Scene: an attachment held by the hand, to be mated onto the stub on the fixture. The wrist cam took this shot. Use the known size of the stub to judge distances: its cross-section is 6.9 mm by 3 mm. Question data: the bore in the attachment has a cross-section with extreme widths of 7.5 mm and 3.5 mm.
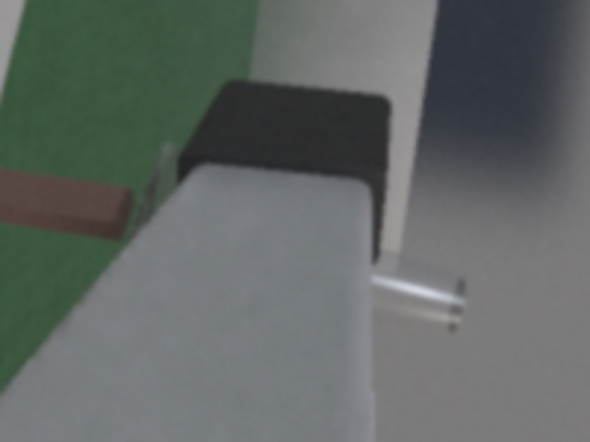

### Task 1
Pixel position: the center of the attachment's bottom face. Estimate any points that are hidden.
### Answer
(141, 223)
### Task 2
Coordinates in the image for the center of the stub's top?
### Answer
(127, 214)
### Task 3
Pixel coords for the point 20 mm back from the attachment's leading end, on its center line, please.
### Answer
(307, 267)
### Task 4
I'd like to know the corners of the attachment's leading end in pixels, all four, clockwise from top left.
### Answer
(165, 138), (152, 211), (118, 310), (128, 237)
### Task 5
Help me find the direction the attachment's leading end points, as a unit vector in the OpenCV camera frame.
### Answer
[-0.95, -0.26, -0.15]
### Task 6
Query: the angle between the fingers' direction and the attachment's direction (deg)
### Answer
93
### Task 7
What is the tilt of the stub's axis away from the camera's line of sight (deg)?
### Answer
78
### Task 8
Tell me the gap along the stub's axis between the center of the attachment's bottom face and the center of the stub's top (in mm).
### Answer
4
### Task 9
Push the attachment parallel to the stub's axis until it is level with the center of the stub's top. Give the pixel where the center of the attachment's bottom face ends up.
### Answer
(111, 219)
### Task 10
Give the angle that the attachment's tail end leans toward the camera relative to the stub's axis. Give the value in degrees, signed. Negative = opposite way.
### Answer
-6
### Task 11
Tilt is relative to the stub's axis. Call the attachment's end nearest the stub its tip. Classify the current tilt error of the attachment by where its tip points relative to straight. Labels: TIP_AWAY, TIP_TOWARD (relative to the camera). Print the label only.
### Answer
TIP_TOWARD
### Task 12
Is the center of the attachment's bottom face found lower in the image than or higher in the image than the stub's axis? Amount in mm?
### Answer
1 mm lower
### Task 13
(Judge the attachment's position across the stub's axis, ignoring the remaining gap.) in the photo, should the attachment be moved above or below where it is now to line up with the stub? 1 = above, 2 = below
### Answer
1
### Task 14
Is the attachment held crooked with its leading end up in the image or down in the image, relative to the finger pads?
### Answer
Up
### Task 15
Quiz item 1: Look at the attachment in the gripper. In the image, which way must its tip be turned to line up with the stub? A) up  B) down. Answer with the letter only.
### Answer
B
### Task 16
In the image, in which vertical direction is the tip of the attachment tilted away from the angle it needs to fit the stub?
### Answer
Up
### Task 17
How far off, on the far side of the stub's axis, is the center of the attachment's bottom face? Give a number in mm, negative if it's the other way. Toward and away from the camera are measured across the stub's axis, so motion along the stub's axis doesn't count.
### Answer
-9
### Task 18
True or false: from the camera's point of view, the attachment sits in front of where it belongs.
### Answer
True
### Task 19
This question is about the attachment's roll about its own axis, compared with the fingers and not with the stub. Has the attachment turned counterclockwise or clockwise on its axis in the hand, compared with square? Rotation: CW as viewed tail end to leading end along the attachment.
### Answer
Counterclockwise
